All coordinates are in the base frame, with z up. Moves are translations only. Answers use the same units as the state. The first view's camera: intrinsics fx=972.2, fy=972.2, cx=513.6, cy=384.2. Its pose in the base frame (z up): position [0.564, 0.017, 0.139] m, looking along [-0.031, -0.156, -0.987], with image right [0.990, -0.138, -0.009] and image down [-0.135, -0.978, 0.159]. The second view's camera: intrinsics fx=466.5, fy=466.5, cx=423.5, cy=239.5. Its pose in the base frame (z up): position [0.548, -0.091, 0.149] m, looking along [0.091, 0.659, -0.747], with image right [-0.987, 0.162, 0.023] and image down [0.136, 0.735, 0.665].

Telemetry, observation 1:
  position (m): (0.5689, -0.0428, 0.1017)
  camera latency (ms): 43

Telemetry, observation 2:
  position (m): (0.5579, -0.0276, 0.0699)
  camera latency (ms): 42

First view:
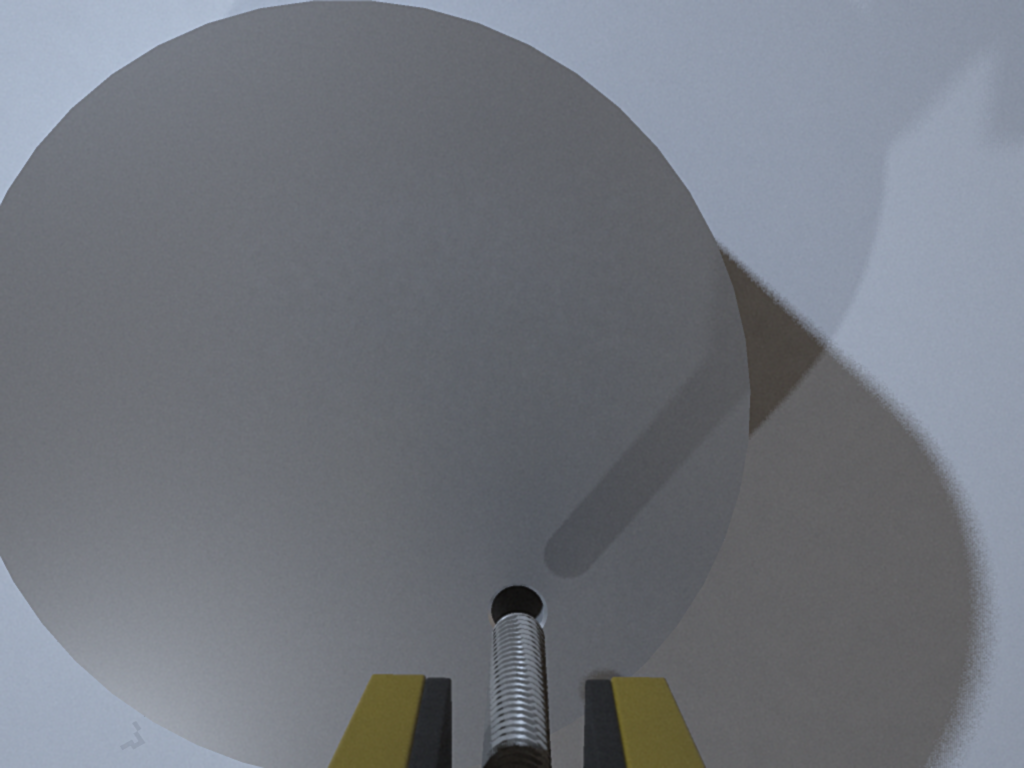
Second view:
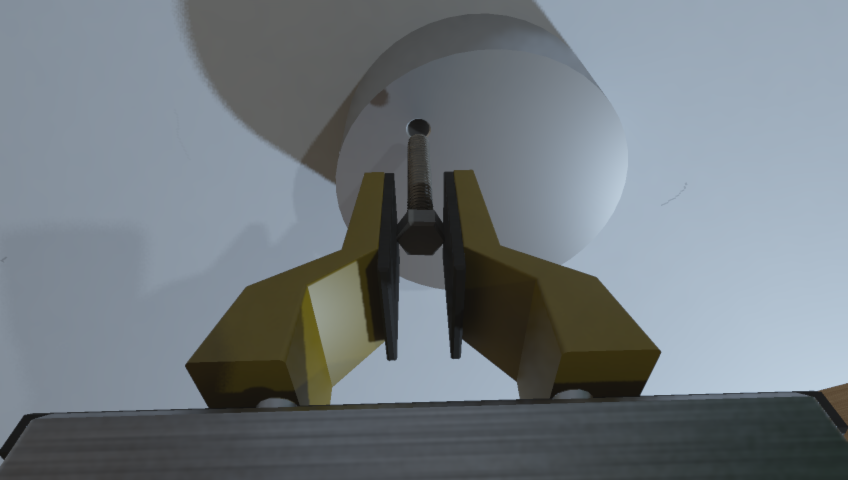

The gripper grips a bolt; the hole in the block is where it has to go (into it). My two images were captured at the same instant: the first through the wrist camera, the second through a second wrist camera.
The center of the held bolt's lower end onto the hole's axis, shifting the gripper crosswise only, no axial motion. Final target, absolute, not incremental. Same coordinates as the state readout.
(0.5578, -0.0277, 0.0699)
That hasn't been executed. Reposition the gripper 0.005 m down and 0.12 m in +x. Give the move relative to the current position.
(0.1200, 0.0000, -0.0050)
